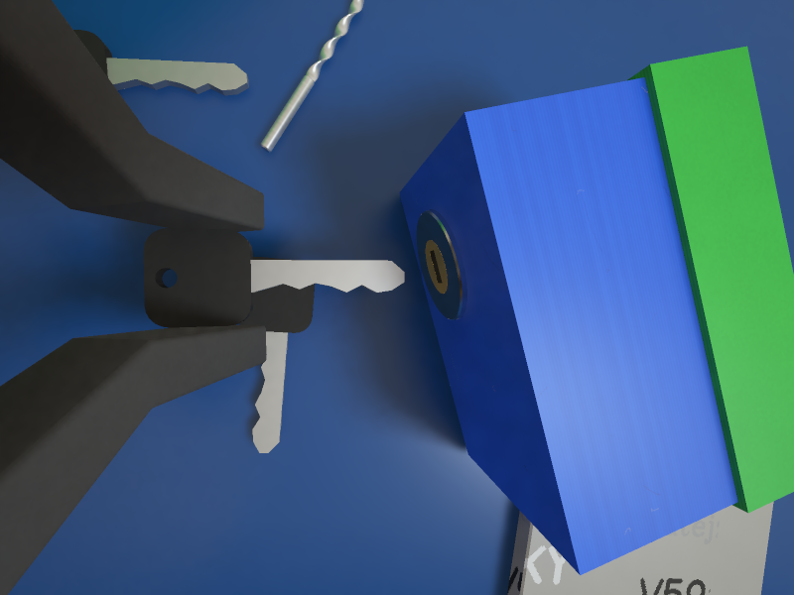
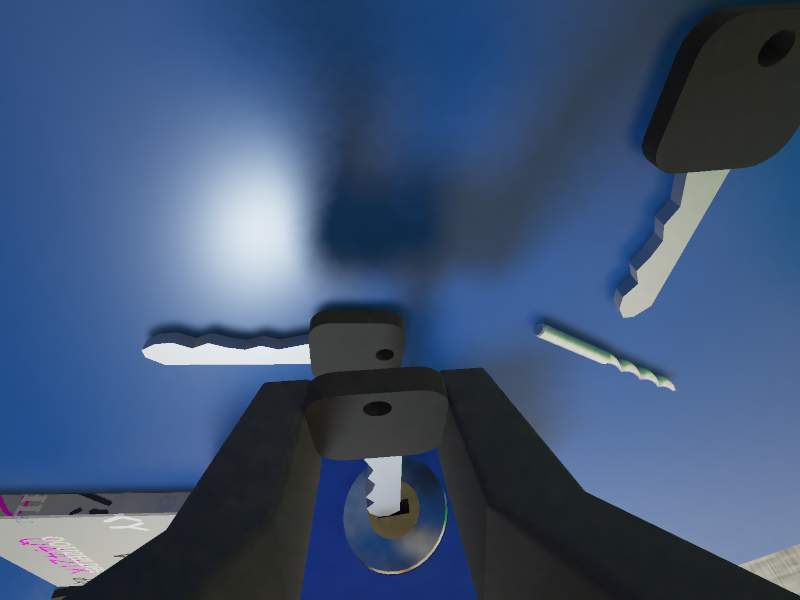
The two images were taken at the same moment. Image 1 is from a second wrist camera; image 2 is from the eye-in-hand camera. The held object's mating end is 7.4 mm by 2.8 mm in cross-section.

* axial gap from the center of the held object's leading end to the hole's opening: 9 mm
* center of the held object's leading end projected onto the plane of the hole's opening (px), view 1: (440, 267)
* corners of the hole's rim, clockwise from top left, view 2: (377, 503), (408, 498), (409, 513), (378, 518)
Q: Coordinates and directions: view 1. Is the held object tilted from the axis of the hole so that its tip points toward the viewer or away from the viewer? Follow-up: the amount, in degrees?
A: away, 1.4 degrees
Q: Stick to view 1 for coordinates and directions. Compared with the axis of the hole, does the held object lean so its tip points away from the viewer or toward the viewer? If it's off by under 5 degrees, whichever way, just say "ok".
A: ok
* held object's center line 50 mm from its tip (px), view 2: (376, 392)
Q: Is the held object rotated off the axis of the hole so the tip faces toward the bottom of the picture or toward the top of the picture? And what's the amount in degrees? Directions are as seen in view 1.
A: down, 14.5 degrees
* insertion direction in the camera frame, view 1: [0.95, -0.27, 0.18]
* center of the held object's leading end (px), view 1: (403, 277)
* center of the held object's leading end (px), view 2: (383, 509)
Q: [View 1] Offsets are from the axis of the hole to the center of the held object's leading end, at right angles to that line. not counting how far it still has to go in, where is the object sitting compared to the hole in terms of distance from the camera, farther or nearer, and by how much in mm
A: nearer, 3 mm
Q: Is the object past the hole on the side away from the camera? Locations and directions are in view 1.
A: No
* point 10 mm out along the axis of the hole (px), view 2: (382, 494)
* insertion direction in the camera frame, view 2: [0.25, 0.69, 0.68]
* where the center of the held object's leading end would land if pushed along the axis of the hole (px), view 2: (393, 521)
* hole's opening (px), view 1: (436, 267)
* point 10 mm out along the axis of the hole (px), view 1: (397, 277)
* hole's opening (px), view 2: (393, 508)
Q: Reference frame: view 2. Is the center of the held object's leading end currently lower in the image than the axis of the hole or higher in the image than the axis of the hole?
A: lower
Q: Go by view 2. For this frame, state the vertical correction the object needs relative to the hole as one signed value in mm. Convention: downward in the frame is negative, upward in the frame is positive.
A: +3 mm
